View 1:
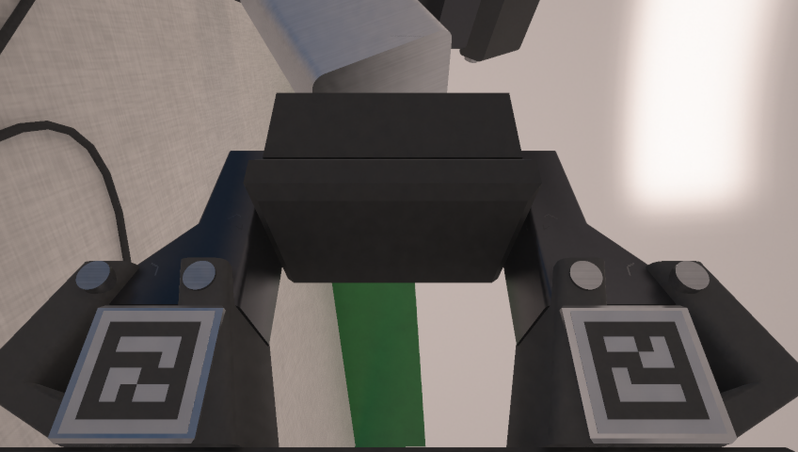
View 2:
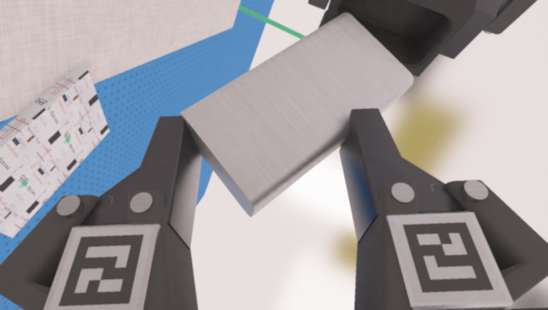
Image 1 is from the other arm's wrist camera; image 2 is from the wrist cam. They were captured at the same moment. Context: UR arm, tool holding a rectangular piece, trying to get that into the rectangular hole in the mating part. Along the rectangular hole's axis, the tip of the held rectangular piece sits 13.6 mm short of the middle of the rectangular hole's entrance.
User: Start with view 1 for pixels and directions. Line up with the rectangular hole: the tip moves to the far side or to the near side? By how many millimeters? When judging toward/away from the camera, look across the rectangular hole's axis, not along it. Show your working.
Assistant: Tip at (386, 91), rectangular hole at (392, 148)
Gap along the axis ≈ 13.6 mm
Pushed straight in, it lands at (385, 137)
Its miss has a component of 11.0 px to the near side
Scale that way ≈ 3.4 px/mm
Offset = 11.0 / 3.4 = 3.2 mm
Answer: 3.2 mm to the far side
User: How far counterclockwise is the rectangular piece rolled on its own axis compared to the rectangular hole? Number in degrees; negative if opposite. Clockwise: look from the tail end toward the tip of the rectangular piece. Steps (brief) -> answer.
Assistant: Across its tip, its midline runs from (318, 118) to (449, 66)
Matched to the rectangular hole, that would run from (318, 115) to (449, 69)
So it's rolled about 2° clockwise
Answer: -2
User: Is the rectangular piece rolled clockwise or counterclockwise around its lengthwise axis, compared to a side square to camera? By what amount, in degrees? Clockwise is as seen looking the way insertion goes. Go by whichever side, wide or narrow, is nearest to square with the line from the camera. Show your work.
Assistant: Across its tip, its midline runs from (318, 118) to (449, 66)
Square to the camera, that would run from (330, 138) to (445, 41)
So it's rolled about 26° counterclockwise
Answer: 26° counterclockwise
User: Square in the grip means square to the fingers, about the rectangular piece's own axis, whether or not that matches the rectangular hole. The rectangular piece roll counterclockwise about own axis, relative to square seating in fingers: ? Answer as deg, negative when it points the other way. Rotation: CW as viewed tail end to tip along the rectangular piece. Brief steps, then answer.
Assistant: Across its tip, its midline runs from (318, 118) to (449, 66)
Square in the fingers, that would run from (317, 105) to (447, 79)
So it's rolled about 12° clockwise
Answer: -12
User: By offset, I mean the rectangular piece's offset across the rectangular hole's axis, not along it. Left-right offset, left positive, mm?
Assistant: 1.4 mm
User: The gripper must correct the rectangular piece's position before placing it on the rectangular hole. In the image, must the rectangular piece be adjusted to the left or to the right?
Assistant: To the right
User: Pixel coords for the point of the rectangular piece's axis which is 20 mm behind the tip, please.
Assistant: (348, 41)
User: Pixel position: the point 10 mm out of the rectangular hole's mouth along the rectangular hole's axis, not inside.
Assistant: (392, 114)
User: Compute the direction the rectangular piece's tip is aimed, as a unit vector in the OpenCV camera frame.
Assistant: [0.47, 0.74, -0.47]
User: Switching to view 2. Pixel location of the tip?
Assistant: (366, 63)
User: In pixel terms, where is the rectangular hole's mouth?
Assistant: (384, 29)
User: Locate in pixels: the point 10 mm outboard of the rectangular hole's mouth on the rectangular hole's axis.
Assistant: (376, 50)
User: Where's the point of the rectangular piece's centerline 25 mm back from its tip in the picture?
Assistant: (312, 100)
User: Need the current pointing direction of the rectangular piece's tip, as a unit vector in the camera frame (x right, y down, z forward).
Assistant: [0.77, -0.57, 0.30]
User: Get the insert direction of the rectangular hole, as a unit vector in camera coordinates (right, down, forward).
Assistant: [0.38, -0.85, 0.37]
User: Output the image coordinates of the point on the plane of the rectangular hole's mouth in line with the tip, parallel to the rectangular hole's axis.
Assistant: (376, 35)
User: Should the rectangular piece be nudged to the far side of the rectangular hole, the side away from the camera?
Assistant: No
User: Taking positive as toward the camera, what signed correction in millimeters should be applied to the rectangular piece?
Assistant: +3.0 mm
